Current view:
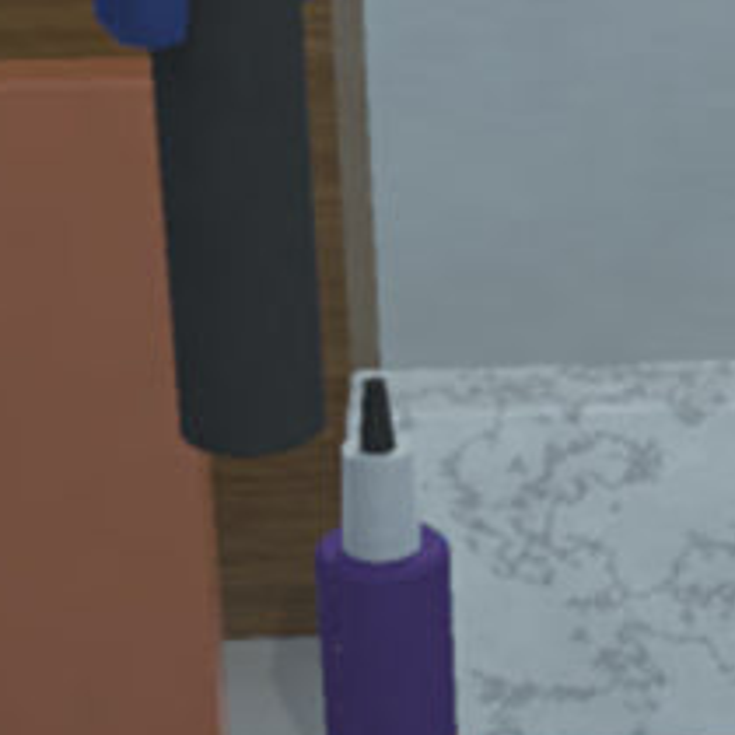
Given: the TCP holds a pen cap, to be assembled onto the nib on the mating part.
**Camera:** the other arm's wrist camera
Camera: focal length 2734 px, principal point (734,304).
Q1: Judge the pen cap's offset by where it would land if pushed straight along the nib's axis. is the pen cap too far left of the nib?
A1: yes
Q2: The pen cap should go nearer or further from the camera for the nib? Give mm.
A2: Further, 7.9 mm.
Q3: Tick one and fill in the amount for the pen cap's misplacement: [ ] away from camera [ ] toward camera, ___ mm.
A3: Toward camera, 7.9 mm
